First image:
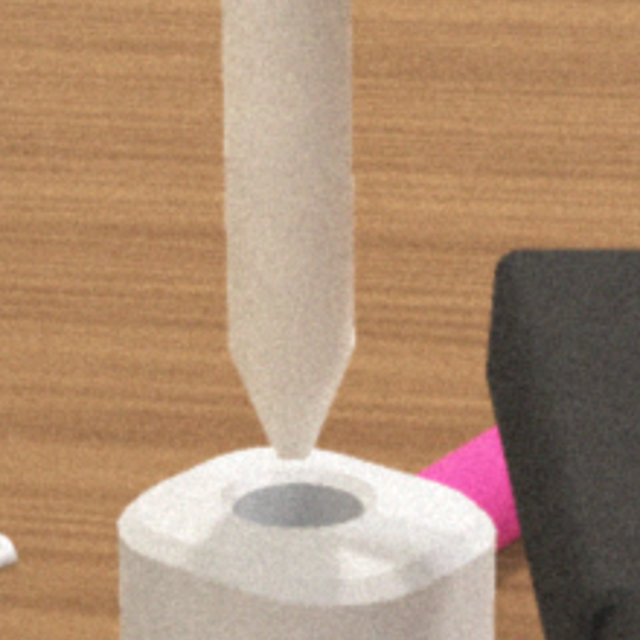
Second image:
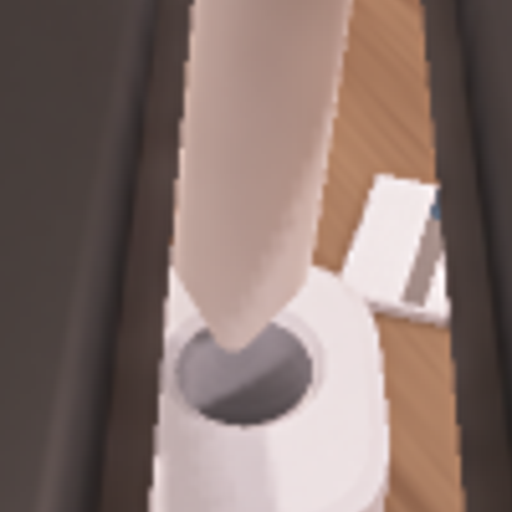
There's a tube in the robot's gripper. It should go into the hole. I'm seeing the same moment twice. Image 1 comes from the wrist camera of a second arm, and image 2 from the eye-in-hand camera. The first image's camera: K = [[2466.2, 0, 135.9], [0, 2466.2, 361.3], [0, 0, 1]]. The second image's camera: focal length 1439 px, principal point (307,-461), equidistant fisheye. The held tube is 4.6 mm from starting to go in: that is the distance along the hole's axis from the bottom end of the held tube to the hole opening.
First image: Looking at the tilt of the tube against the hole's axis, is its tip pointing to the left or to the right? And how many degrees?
0.8° right
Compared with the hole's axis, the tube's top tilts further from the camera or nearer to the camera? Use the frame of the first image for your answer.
Further
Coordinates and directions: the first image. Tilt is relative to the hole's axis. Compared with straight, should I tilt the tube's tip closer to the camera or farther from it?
Farther from the camera.
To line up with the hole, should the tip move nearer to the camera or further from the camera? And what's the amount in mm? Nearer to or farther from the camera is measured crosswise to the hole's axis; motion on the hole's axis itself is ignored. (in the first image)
0.8 mm further
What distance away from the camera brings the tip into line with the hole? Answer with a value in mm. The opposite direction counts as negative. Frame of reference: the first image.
0.8
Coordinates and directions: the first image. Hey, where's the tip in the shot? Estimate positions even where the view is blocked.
(292,458)
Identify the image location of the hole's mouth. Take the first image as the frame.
(298,496)
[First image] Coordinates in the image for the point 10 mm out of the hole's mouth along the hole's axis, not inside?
(298,406)
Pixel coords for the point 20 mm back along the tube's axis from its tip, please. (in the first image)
(290,265)
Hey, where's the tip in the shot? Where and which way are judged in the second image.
(232,339)
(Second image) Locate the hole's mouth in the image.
(243,363)
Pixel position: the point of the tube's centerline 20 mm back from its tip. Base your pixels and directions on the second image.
(248,197)
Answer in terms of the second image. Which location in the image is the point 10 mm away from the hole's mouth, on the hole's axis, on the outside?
(240,307)
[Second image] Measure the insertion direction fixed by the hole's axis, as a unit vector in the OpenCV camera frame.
[0.00, 0.92, 0.40]
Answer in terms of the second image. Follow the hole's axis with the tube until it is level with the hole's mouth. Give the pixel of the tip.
(233,364)
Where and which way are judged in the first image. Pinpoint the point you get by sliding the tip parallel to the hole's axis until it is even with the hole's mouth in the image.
(292,499)
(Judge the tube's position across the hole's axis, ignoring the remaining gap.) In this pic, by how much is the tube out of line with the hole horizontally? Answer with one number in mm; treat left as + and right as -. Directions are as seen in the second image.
+1.0 mm
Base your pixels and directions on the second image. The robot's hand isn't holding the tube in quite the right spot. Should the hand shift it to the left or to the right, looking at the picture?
It should shift it to the right.
